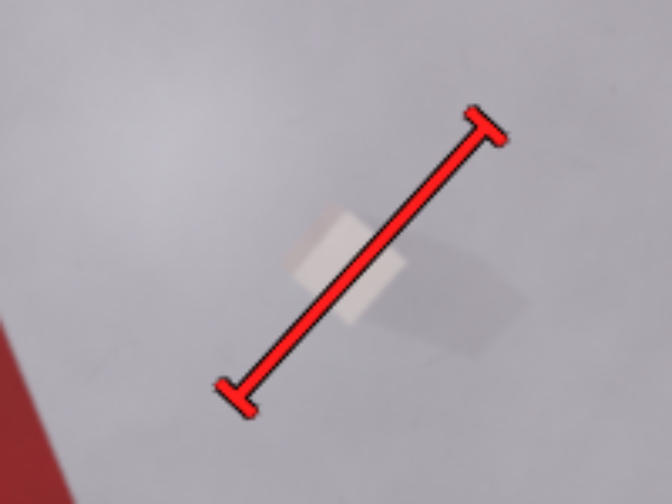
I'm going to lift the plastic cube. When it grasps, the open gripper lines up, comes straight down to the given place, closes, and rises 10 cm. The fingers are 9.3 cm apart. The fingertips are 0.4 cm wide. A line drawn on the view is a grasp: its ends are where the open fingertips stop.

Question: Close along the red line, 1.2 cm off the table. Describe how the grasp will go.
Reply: It's held firmly, and lifts cleanly.
